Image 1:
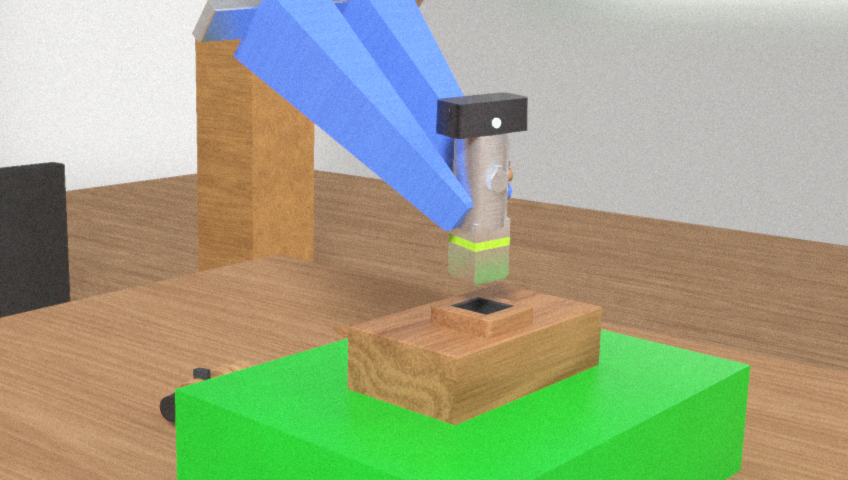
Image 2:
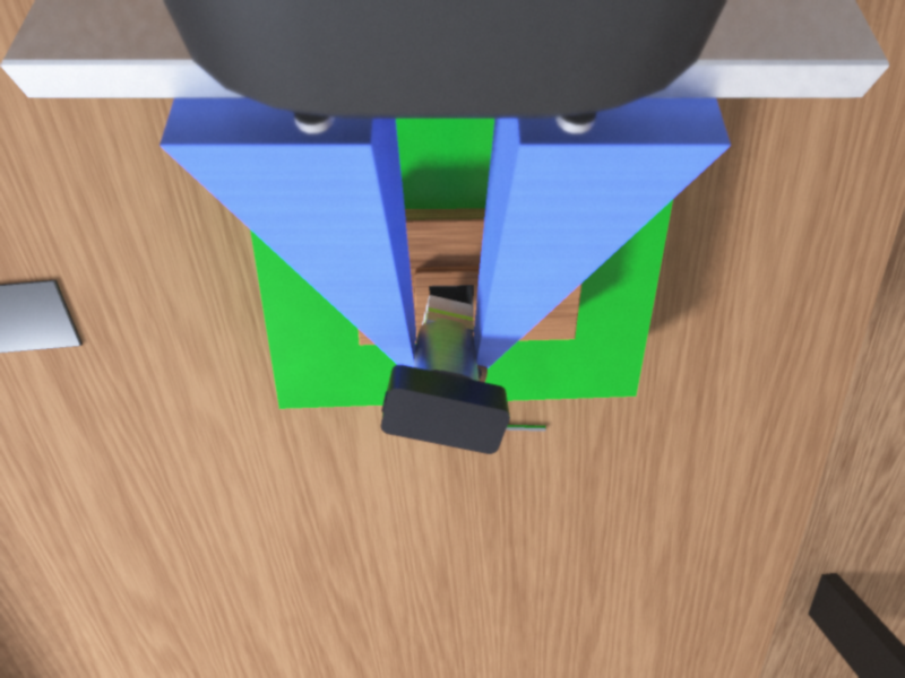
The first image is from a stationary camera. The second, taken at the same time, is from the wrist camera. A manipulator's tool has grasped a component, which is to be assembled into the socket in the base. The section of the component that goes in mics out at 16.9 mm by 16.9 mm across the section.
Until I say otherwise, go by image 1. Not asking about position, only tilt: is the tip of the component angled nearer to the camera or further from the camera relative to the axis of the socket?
Further
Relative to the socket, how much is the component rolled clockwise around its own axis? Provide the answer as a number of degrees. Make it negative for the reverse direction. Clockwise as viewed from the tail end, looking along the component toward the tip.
14
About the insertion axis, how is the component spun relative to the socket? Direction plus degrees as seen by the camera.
CW 14°
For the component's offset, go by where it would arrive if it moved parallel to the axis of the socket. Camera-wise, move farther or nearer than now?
Farther
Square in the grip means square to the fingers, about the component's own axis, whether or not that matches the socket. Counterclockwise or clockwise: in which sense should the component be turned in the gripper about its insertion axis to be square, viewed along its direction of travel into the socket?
Counterclockwise
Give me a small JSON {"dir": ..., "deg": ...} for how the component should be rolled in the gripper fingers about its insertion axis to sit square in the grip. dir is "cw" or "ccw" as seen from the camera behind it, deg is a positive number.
{"dir": "ccw", "deg": 14}
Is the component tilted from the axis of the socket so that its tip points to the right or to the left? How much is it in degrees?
1° right
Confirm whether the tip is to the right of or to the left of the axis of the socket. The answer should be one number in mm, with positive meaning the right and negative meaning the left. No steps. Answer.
-2.2
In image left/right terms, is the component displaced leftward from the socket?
Yes
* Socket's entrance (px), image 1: [482, 305]
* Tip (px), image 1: [478, 277]
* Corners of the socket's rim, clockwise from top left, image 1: [451, 305], [478, 297], [512, 305], [486, 314]
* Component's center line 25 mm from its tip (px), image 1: [479, 216]
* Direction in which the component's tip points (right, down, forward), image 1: [-0.01, 0.96, 0.28]
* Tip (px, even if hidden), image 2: [445, 317]
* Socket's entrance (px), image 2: [451, 306]
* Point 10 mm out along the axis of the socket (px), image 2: [453, 315]
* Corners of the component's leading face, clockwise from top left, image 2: [431, 295], [468, 304], [458, 337], [422, 329]
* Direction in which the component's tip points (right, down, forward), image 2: [0.00, -0.46, 0.89]
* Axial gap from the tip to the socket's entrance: 12.3 mm
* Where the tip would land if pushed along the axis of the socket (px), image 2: [443, 306]
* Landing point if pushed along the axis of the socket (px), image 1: [476, 307]
